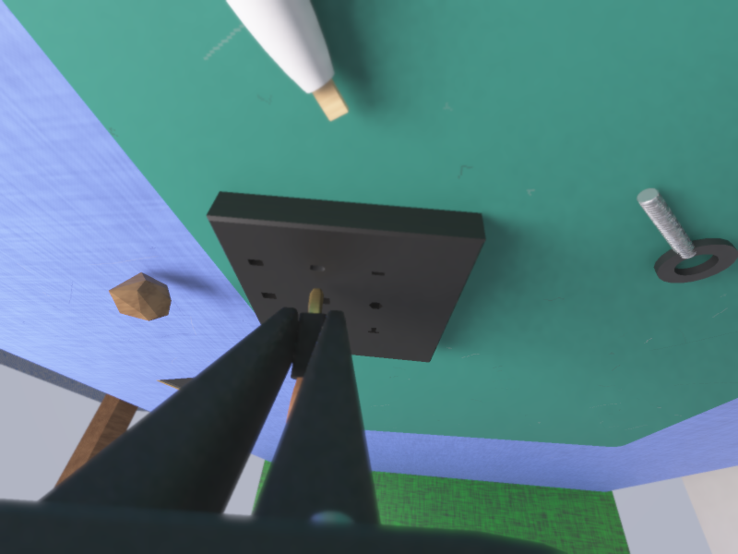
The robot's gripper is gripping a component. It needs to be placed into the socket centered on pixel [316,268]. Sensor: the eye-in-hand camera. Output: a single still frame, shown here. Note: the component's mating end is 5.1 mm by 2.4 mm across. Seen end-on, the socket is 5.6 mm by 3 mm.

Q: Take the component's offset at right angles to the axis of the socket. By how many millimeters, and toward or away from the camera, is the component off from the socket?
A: 8.3 mm away from the camera.
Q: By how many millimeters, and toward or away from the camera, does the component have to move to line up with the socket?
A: 8.3 mm toward the camera.
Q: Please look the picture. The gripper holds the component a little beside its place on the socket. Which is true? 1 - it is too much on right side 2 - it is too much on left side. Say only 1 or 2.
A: 1
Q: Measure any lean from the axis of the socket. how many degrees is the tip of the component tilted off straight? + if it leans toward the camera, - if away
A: +8.4°
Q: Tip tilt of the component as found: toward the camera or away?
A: As found, the tip is tilted 8.4° toward the camera.
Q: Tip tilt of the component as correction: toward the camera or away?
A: As correction, the tip should be tilted 8.4° away from the camera.
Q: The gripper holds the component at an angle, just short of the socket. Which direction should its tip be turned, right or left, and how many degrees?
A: Right, 5.1 degrees
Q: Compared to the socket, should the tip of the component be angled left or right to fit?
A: Right.
